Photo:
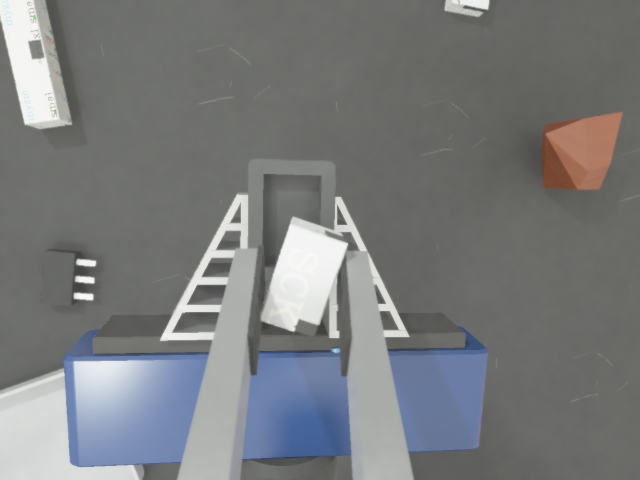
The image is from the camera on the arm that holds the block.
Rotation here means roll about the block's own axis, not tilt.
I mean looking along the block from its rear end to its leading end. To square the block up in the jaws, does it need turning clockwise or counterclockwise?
Counterclockwise
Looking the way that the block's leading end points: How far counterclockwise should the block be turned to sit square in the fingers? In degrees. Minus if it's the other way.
+18
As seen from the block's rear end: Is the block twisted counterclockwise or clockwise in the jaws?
Clockwise
